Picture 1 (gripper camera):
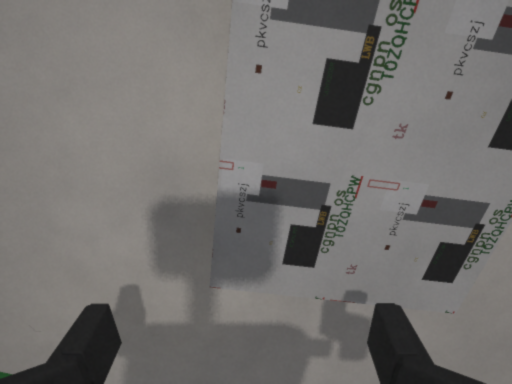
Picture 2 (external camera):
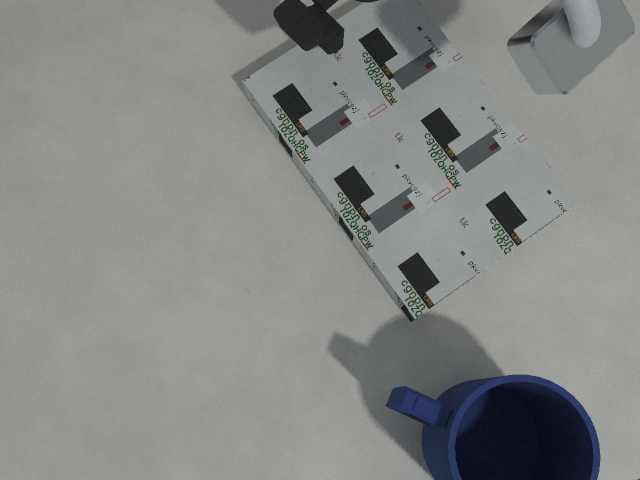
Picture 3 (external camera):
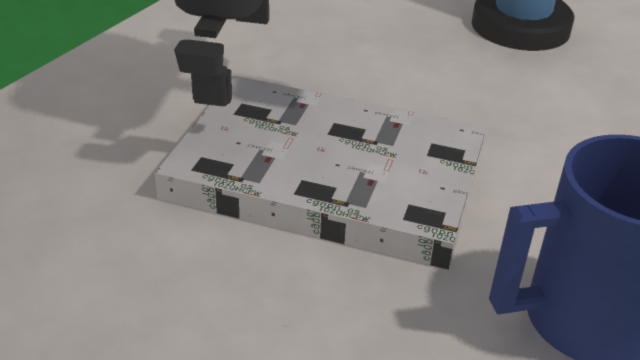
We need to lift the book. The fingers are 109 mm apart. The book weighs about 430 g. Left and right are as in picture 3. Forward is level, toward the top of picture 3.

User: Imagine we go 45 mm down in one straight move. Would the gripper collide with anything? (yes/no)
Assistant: yes
